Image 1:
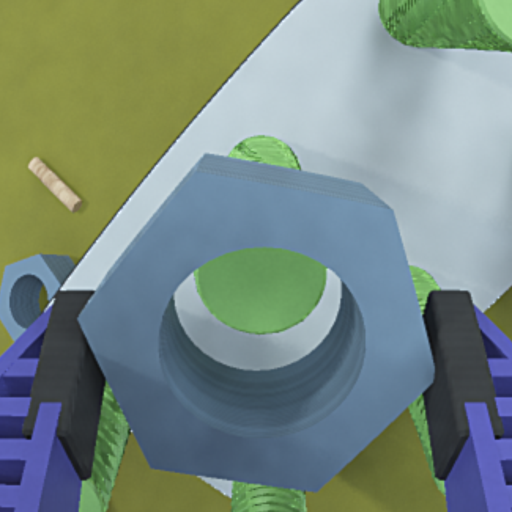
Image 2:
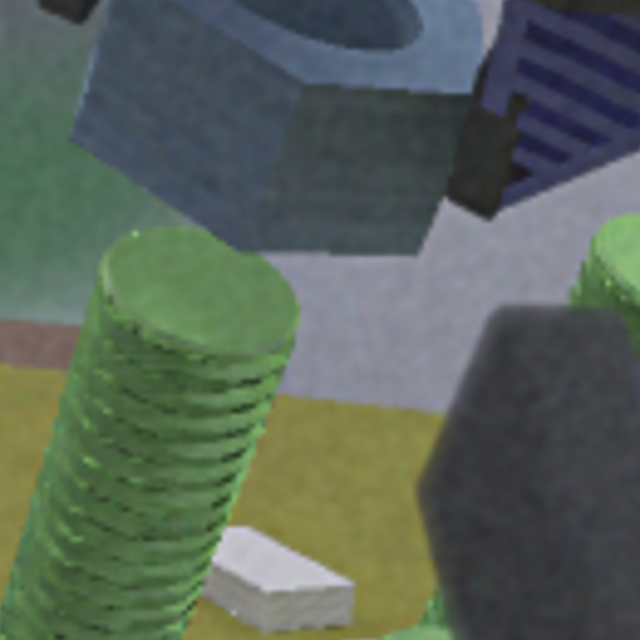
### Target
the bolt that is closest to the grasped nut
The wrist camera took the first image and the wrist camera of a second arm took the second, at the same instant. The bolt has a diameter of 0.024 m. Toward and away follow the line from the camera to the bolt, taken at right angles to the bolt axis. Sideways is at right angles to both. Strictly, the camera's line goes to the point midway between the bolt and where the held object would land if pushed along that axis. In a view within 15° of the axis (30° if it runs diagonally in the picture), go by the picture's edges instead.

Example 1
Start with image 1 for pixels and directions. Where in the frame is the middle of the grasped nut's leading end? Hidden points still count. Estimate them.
(257, 294)
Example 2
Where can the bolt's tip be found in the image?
(260, 275)
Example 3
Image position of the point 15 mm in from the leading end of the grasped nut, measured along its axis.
(261, 331)
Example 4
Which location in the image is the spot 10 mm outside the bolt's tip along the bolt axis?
(260, 297)
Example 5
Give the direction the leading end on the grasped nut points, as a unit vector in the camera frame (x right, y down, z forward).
[-0.04, -0.43, 0.90]
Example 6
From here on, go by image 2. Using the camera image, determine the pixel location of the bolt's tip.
(203, 285)
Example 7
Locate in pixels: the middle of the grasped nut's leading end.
(250, 149)
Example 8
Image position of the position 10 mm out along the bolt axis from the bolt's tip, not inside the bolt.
(226, 213)
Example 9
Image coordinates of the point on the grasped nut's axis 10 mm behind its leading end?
(280, 71)
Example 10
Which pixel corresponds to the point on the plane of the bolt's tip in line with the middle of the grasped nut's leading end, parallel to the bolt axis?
(211, 271)
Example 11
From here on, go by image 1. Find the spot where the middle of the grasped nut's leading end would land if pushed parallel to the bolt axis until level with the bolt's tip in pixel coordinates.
(258, 258)
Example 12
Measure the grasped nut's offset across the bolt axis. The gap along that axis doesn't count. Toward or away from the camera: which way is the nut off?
Toward the camera
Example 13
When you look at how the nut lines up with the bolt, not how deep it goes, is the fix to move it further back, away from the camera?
Yes
